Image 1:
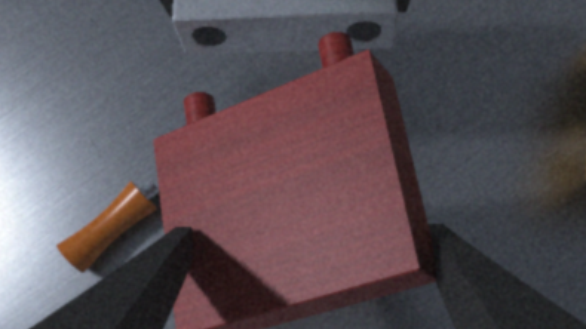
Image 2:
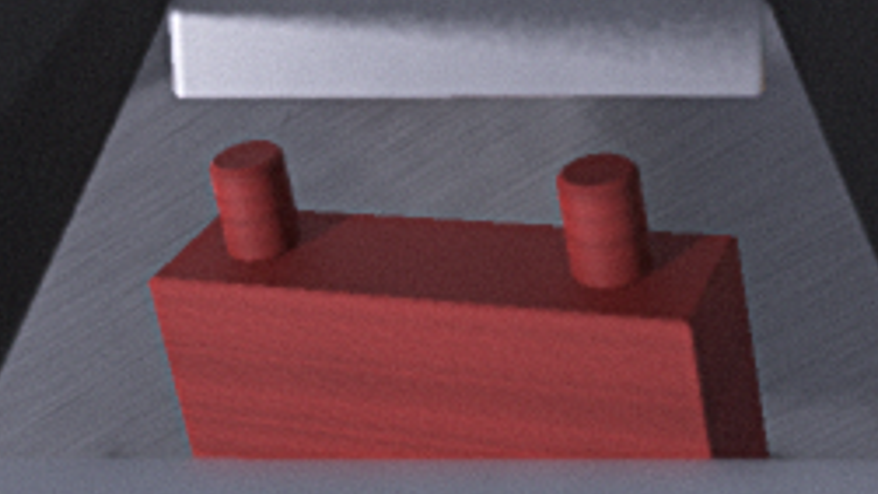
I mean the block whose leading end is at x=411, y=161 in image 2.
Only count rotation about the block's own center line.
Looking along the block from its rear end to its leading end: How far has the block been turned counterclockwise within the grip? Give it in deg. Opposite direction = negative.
25.9
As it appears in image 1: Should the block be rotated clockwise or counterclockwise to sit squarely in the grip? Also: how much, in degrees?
clockwise, 25.9°
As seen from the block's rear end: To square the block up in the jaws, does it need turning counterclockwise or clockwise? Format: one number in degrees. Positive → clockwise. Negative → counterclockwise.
25.9
